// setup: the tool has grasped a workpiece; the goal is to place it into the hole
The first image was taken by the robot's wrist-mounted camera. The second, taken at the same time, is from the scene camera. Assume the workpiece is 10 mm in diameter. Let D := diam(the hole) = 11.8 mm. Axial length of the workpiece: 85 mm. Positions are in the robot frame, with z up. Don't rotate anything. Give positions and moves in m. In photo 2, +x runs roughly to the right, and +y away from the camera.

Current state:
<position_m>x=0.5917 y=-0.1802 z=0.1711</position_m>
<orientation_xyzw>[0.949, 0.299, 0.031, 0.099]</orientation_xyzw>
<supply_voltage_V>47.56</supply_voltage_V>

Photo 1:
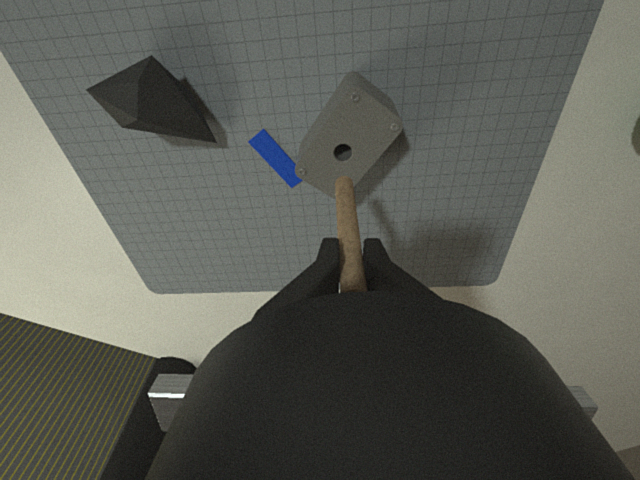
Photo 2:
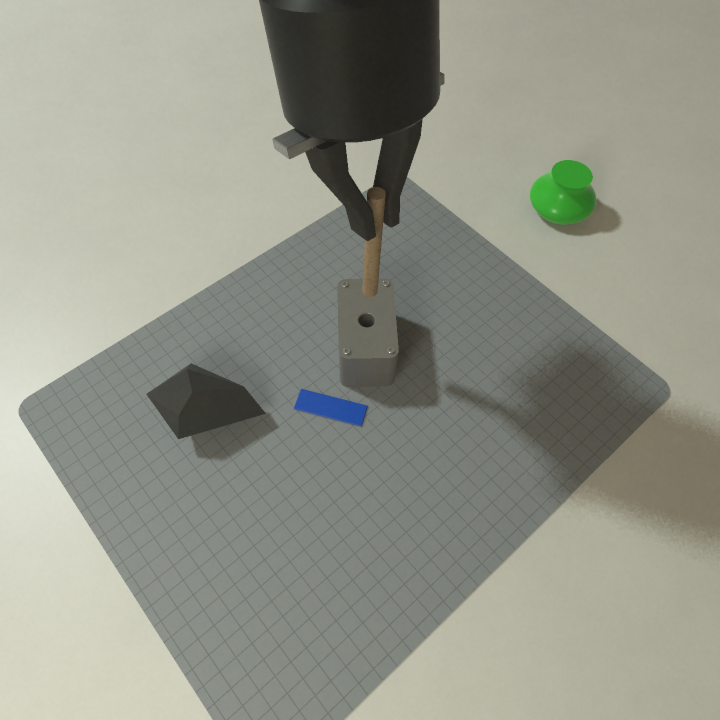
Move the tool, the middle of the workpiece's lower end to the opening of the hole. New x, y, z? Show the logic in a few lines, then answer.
Now at x=0.5917 y=-0.1802 z=0.1711
Move by x=-0.0012 y=0.0018 z=-0.0363
x: 0.5917 - 0.0012 = 0.5905
y: -0.1802 + 0.0018 = -0.1784
z: 0.1711 - 0.0363 = 0.1348
Final answer: x=0.5905 y=-0.1784 z=0.1348

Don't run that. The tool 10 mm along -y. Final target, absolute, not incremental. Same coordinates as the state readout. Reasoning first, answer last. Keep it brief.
Now at x=0.5917 y=-0.1802 z=0.1711
Move by x=0.0000 y=-0.0100 z=0.0000
x: 0.5917 + 0.0000 = 0.5917
y: -0.1802 - 0.0100 = -0.1902
z: 0.1711 + 0.0000 = 0.1711
Final answer: x=0.5917 y=-0.1902 z=0.1711

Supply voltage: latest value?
47.56 V
